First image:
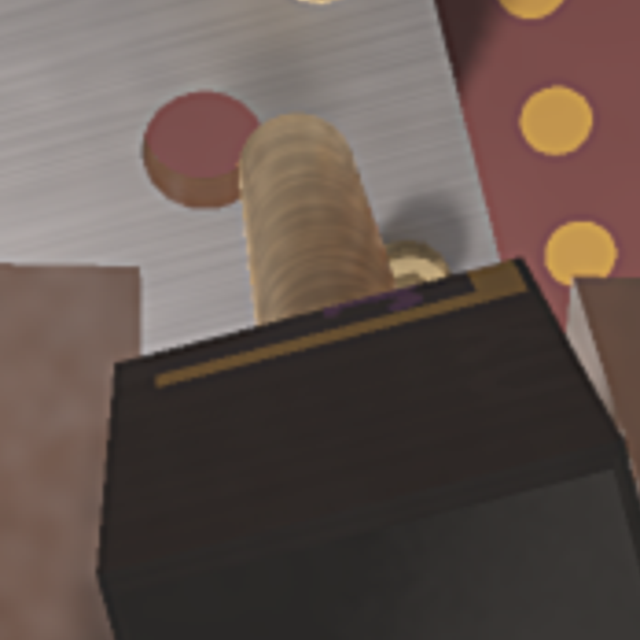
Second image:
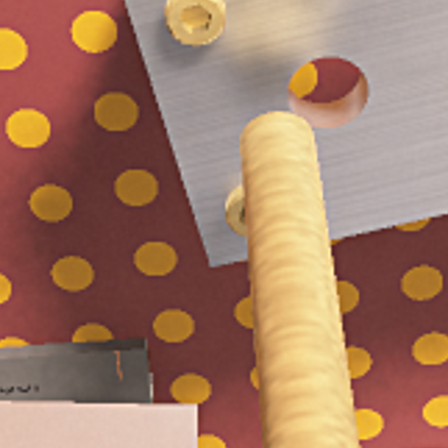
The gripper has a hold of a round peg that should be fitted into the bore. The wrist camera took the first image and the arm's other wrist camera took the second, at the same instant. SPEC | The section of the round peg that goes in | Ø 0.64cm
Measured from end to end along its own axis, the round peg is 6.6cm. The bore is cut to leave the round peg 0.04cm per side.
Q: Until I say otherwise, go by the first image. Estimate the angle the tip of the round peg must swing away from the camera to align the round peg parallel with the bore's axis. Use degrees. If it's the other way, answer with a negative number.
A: -9
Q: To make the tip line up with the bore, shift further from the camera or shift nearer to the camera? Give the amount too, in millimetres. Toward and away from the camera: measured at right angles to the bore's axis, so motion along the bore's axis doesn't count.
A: further, 1 mm
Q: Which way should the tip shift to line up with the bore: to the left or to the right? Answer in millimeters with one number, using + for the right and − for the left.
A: -5
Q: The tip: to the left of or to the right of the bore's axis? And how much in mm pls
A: right, 5 mm
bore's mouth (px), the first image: [204, 150]
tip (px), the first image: [297, 171]
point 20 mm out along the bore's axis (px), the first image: [213, 304]
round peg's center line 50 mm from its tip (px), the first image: [377, 535]
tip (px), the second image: [276, 141]
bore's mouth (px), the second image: [328, 93]
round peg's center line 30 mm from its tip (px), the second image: [307, 418]
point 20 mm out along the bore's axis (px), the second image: [353, 216]
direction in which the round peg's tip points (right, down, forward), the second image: [-0.01, -0.60, 0.80]
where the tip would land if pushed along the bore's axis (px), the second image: [272, 106]
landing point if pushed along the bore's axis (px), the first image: [290, 129]
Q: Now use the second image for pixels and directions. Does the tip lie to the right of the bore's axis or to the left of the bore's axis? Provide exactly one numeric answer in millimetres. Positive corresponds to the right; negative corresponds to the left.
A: -5
